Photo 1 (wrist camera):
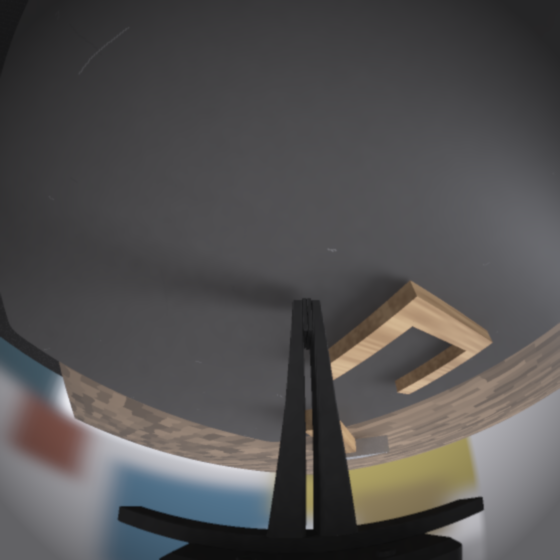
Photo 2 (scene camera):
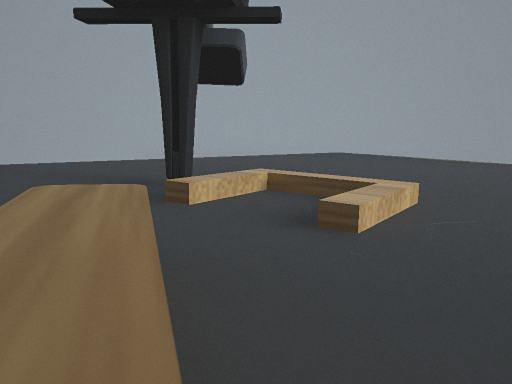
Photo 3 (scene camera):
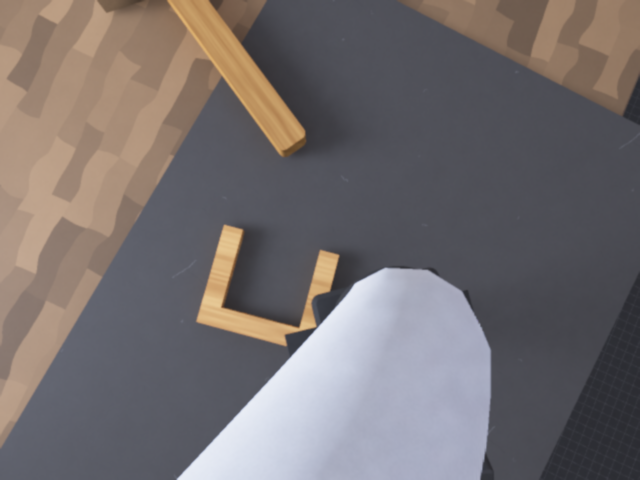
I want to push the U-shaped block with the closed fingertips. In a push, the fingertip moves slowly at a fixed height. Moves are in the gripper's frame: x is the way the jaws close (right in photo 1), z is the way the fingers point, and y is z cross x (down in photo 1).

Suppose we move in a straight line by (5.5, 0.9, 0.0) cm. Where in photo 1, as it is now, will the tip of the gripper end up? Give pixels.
(406, 320)

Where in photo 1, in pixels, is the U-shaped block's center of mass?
(422, 346)

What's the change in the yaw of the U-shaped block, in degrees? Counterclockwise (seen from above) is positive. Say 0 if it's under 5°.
-7

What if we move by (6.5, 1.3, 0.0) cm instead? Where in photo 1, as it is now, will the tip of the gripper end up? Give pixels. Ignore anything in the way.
(419, 324)

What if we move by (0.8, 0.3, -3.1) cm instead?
(327, 374)

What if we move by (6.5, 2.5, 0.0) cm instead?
(413, 336)

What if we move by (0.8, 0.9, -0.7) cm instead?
(320, 332)

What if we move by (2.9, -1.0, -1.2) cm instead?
(377, 317)
